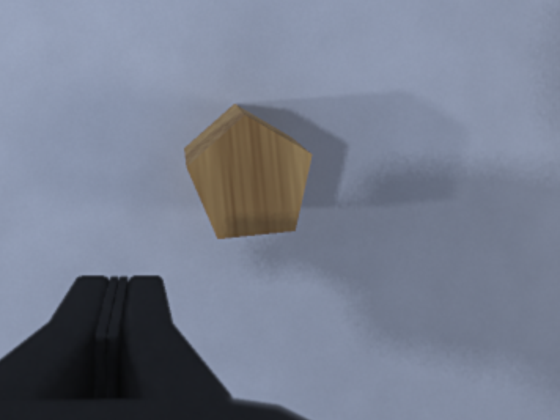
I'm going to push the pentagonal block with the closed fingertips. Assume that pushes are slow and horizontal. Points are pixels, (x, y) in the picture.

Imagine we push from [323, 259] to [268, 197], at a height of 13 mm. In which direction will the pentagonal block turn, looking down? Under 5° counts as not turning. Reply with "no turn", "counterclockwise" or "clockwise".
no turn
